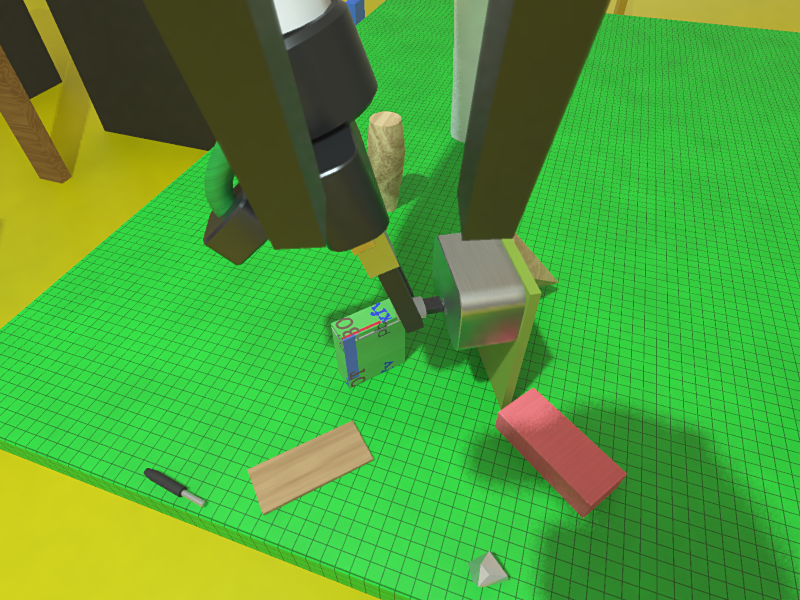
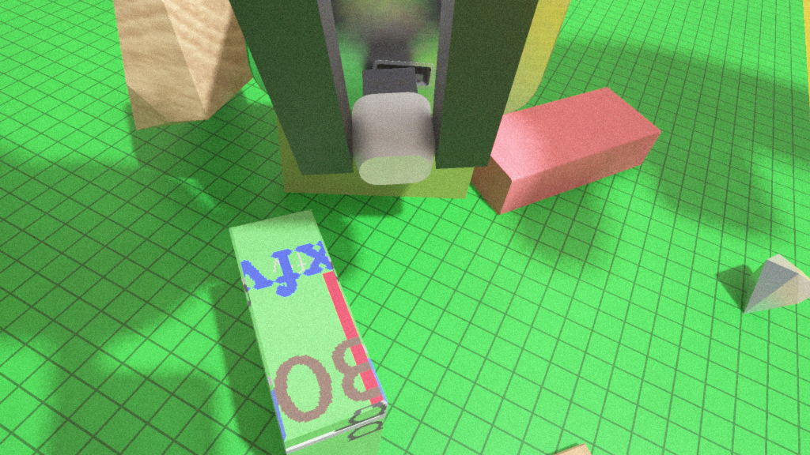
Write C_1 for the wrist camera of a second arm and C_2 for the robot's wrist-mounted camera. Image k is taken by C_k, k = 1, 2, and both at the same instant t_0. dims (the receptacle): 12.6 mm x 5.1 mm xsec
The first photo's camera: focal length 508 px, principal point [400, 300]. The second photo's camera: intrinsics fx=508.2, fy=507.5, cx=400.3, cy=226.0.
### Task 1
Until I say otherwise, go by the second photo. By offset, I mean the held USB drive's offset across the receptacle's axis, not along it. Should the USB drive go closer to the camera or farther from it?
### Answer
Farther
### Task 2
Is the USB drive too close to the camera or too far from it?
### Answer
Too close
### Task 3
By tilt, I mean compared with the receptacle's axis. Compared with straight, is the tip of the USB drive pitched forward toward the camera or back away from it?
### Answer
The tip is pitched forward toward the camera.
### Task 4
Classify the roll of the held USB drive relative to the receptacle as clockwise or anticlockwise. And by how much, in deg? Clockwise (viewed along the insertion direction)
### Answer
anticlockwise, 7°
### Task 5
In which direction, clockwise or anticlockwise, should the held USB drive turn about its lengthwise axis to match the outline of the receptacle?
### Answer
clockwise
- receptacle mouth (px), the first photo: [444, 307]
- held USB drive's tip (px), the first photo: [441, 303]
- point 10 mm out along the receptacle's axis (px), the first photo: [429, 309]
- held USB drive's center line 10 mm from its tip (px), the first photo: [426, 306]
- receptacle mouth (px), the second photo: [403, 75]
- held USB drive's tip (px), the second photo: [388, 76]
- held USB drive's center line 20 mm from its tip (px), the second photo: [392, 134]
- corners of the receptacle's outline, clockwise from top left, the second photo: [377, 63], [431, 67], [428, 86], [375, 82]
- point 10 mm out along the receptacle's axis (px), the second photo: [405, 100]
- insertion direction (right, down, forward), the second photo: [-0.04, -0.76, 0.65]
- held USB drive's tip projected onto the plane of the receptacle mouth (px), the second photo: [388, 73]
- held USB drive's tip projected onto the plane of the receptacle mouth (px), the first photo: [443, 303]
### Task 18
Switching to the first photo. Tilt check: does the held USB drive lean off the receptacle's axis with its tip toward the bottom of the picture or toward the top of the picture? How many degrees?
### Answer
up, 2°
